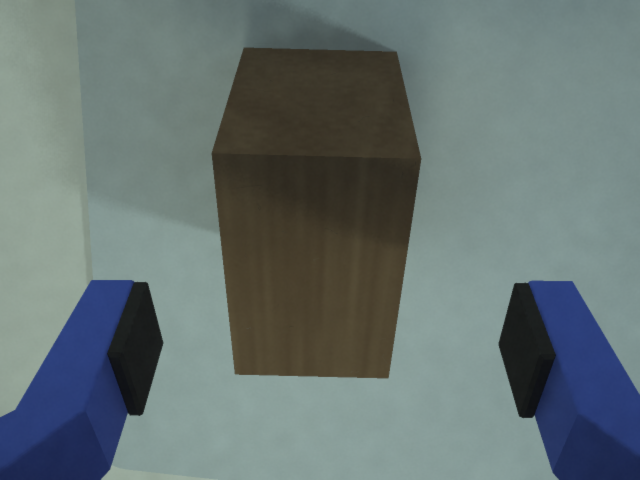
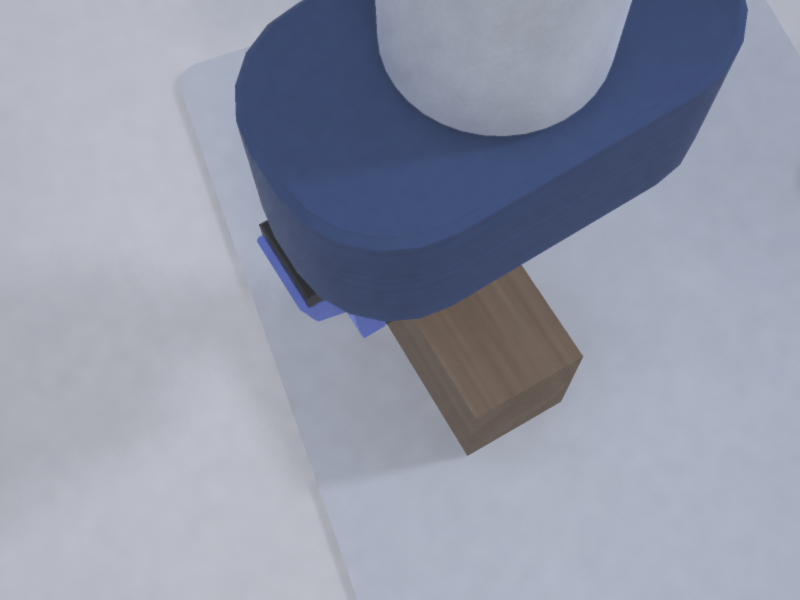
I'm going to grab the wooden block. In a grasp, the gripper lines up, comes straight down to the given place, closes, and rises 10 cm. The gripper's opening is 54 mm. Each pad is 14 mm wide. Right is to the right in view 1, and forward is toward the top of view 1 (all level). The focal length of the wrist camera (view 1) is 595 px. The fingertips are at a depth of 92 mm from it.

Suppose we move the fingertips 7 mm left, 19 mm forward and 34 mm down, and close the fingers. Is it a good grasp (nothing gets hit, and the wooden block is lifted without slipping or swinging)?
Yes

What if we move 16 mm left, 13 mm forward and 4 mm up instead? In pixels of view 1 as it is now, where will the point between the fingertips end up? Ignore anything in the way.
(213, 267)

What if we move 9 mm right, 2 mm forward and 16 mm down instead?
(381, 239)

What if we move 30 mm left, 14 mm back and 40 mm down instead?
(192, 224)

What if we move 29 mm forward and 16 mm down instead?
(332, 94)

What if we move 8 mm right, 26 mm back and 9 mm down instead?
(371, 374)

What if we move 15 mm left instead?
(232, 311)

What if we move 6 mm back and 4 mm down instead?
(328, 323)

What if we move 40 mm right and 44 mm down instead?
(519, 164)
